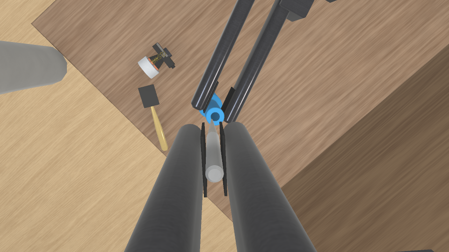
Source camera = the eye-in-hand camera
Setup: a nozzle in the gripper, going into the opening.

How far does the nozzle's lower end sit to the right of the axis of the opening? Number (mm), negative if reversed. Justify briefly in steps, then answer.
Tip at [211, 119], opening at [215, 116]
Gap along the axis ≈ 7.0 mm
Pushed straight in, it lands at [211, 118]
Its miss has a component of 4.1 px to the left
Scale that way ≈ 1.36 px/mm
Offset = 4.1 / 1.36 = 3.0 mm
So: -3.0
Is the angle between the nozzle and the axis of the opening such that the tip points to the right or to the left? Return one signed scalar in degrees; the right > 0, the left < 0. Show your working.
Tip at [211, 119]
50 mm back along its center line: [212, 137]
If it were straight, that would be at [218, 137]
The difference has a component of 5.9 px to the left
At about 1.85 px/mm, that's 5.9 / 1.85 = 3.2 mm
Its rear end leans asin(3.2 / 50) = 4° that way, so its tip points to the right
So: 4
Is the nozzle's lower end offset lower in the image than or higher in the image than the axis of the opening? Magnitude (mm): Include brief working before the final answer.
Tip at [211, 119], opening at [215, 116]
Gap along the axis ≈ 7.0 mm
Pushed straight in, it lands at [211, 118]
Its miss has a component of 1.3 px toward the bottom of the picture
Scale that way ≈ 1.34 px/mm
Offset = 1.3 / 1.34 = 1.0 mm
So: lower, 1.0 mm
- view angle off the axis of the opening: 11°
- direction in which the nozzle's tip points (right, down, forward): [-0.05, -0.21, 0.98]
